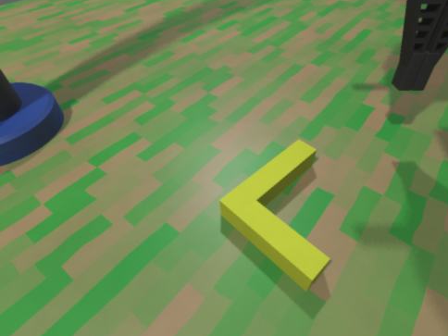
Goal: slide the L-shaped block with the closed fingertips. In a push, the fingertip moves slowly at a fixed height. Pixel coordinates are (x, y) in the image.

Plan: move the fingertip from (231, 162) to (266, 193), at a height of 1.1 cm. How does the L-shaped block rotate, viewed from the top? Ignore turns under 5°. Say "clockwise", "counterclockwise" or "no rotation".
no rotation
